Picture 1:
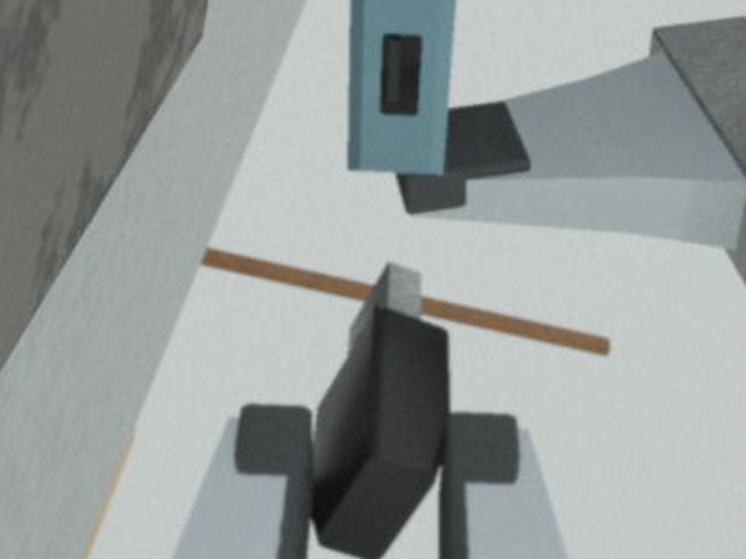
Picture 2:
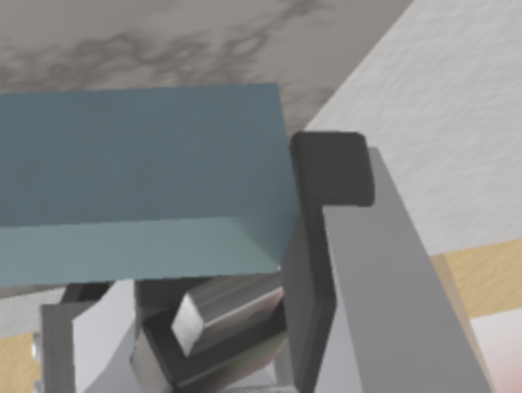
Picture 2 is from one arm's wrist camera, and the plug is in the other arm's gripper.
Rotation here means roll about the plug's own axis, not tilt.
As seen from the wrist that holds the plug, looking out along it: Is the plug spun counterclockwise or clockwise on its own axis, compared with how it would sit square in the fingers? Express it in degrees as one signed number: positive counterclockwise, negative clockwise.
-22
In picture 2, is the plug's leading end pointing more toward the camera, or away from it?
toward
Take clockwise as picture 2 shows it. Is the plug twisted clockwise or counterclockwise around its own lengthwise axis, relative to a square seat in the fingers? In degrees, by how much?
counterclockwise, 22 deg
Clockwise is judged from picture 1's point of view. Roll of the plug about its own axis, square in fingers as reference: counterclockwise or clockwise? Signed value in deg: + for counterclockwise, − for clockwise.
-22
